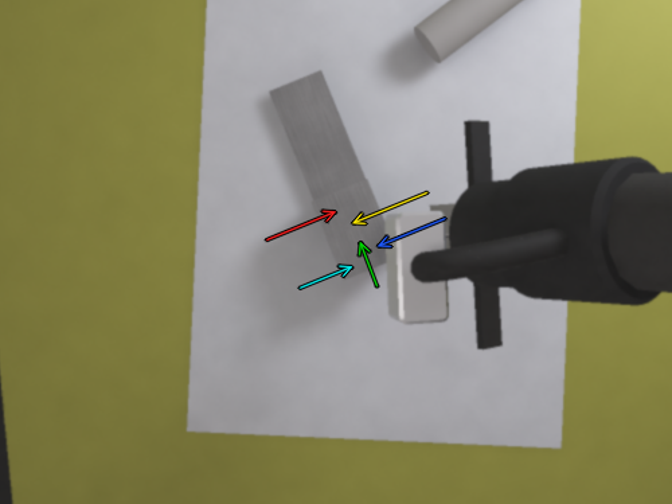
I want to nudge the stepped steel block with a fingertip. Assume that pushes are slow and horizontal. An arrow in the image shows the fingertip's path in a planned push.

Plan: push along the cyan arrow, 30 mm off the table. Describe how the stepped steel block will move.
It slides, and turns counterclockwise by about 20° (seen from above).
